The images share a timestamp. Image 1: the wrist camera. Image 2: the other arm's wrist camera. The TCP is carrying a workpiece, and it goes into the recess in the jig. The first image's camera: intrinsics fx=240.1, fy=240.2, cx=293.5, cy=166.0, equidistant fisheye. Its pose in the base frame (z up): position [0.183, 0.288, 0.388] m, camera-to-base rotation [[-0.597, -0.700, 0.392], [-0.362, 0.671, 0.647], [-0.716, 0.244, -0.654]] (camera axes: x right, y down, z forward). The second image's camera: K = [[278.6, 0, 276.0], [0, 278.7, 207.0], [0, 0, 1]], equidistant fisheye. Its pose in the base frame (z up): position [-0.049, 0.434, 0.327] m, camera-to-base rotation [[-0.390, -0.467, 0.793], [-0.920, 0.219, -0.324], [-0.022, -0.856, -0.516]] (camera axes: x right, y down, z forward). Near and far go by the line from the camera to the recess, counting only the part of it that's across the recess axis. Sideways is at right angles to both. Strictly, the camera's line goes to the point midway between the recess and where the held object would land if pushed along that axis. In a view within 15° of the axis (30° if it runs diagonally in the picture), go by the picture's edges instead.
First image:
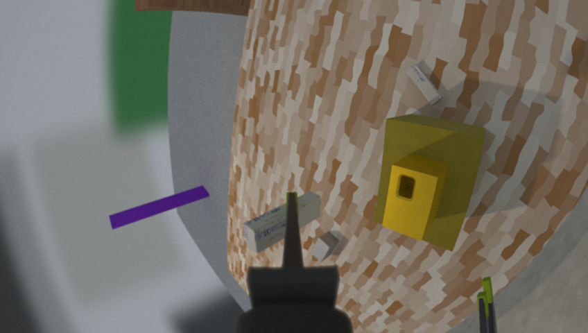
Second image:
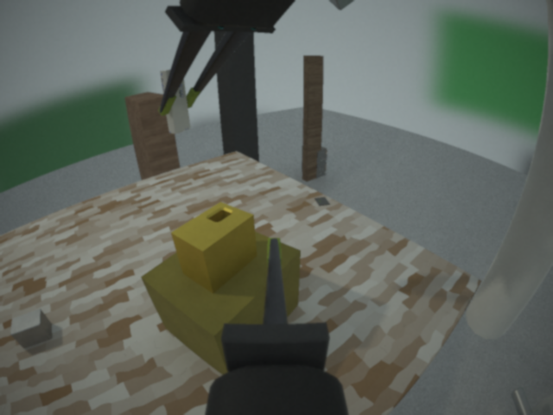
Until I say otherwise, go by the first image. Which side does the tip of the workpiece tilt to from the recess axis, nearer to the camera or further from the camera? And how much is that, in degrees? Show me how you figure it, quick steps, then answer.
If it were straight, the workpiece would be seen about 48° from end-on
It's seen about 49° from end-on
Its tail end leans 49 - 48 = 1° further from the camera, so its tip points nearer to the camera
Answer: 1° nearer
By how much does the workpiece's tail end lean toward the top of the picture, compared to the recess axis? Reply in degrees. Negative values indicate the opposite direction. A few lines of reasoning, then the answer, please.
Tip at (314, 204)
50 mm back along its center line: (264, 231)
If it were straight, that would be at (264, 229)
The difference has a component of 1.4 px toward the bottom of the picture
At about 1.51 px/mm, that's 1.4 / 1.51 = 0.9 mm
Its tail end leans asin(0.9 / 50) = 1° that way, so its tip points toward the top of the picture
Answer: -1
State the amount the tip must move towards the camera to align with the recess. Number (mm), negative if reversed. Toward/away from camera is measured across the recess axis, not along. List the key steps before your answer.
The first image: tip at (314, 204), recess at (405, 188)
The second image: tip at (180, 130), recess at (219, 214)
Let g be the gap along the axis, d the offset away from the first image's camera, and s the offset downward in the first image
s ≈ -32.6 mm
In the first image it looks 60.4 mm out along the axis: 0.47 g + 0.87 d + 0.13 s = 60.4
In the second image it looks 87.3 mm out along the axis: 0.85 g + 0.02 d - 0.52 s = 87.3
Solving: g = 82.1 mm, d = 30.0 mm
Answer: 30.0
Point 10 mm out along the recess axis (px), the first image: (401, 191)
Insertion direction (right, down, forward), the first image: [0.72, -0.24, 0.65]
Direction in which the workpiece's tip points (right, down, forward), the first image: [0.72, -0.27, 0.64]
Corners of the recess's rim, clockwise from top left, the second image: (207, 217), (222, 207), (232, 211), (217, 221)
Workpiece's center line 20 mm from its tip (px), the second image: (177, 111)
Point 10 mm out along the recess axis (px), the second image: (218, 205)
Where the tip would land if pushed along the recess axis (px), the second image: (192, 202)
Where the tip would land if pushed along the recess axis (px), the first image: (366, 175)
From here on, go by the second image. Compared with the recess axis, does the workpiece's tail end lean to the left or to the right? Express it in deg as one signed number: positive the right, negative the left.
-1
